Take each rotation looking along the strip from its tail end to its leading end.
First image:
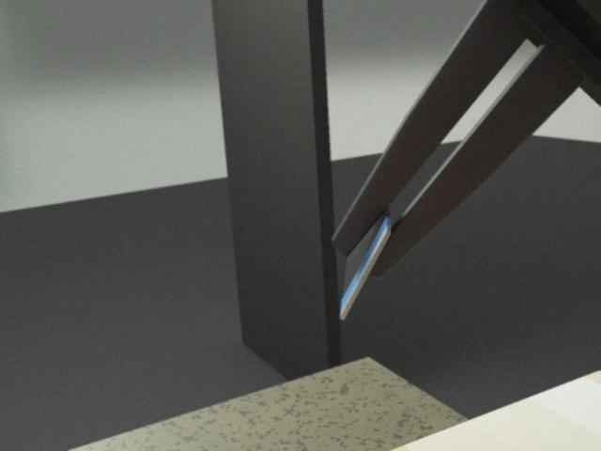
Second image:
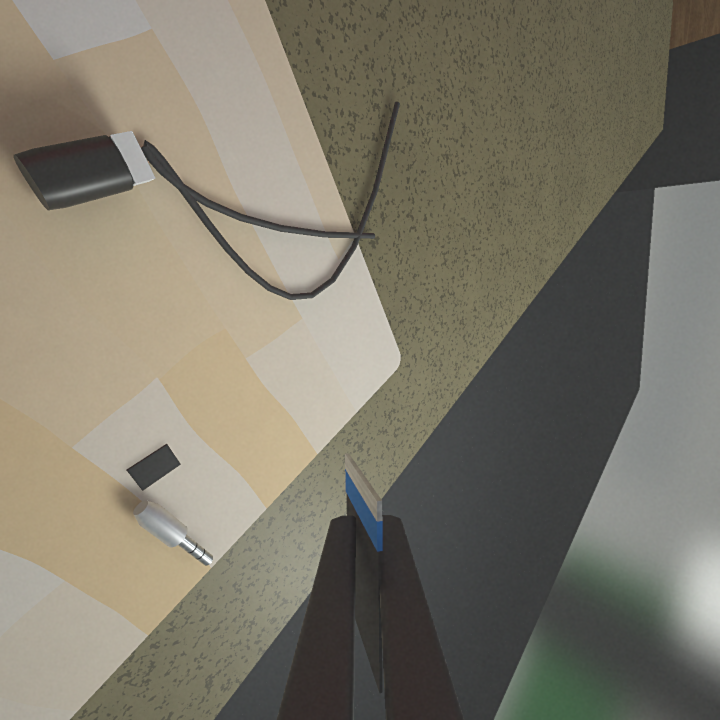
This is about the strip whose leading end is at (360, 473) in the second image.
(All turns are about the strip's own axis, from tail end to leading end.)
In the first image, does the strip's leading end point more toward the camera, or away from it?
Toward
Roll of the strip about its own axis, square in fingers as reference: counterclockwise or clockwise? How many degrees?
Clockwise, 16°
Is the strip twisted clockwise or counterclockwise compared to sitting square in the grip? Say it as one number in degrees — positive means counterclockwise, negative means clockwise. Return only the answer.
-16
